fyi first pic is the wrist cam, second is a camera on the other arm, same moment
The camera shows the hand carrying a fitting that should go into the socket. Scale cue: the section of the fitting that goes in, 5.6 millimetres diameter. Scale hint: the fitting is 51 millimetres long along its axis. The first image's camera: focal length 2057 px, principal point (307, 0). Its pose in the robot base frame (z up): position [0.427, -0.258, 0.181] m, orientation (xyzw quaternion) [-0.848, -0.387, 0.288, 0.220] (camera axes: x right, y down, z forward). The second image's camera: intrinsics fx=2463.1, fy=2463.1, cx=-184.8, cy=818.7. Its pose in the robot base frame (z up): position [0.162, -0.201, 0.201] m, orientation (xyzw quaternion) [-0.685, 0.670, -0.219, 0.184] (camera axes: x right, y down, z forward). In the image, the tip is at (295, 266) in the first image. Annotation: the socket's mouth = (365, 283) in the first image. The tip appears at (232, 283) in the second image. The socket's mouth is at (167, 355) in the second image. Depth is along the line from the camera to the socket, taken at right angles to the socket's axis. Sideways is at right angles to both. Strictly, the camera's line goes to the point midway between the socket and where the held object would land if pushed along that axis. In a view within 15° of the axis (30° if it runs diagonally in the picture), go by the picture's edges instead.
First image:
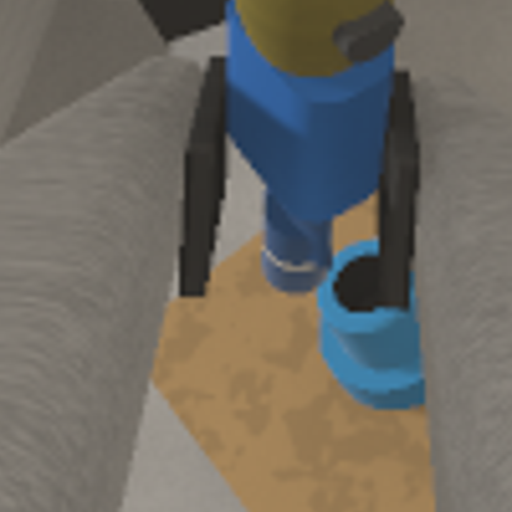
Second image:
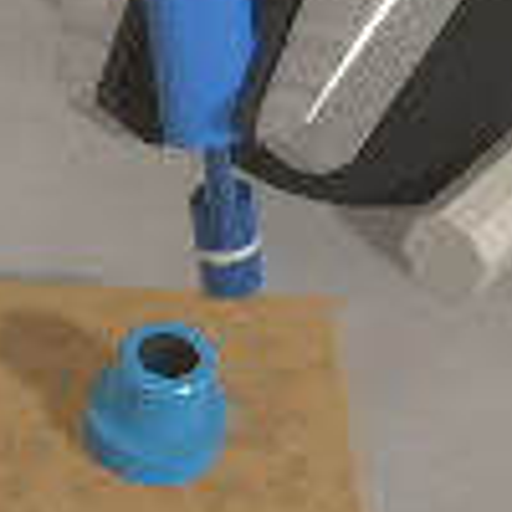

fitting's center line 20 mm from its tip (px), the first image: (304, 131)
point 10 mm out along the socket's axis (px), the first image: (329, 223)
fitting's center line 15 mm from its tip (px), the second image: (213, 136)
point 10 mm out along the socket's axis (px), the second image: (187, 277)
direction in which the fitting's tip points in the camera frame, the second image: [0.22, 0.71, 0.67]
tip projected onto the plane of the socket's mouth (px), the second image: (213, 353)
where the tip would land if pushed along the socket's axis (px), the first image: (329, 318)
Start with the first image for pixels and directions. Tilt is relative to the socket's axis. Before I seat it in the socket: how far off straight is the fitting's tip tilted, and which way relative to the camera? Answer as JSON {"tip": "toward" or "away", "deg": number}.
{"tip": "away", "deg": 11}
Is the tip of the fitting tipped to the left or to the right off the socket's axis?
left
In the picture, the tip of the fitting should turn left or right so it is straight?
right
